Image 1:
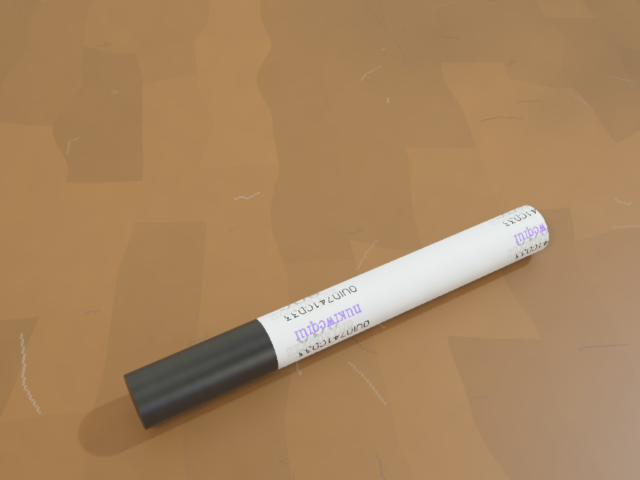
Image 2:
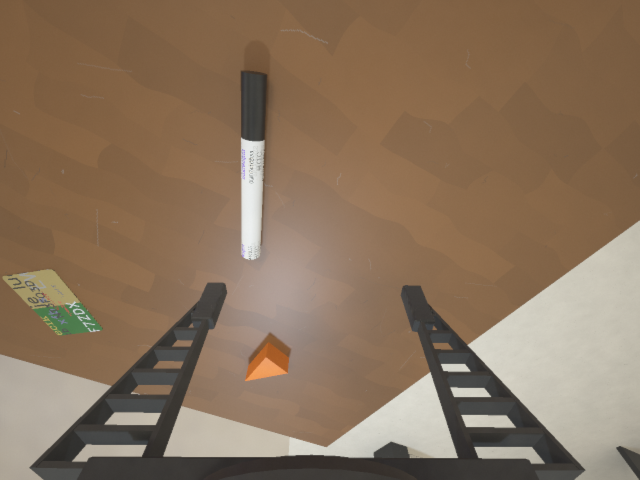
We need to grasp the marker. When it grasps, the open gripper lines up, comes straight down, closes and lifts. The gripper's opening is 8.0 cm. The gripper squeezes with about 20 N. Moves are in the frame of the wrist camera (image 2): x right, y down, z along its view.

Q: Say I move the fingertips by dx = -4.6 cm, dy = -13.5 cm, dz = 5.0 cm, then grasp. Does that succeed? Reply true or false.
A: false
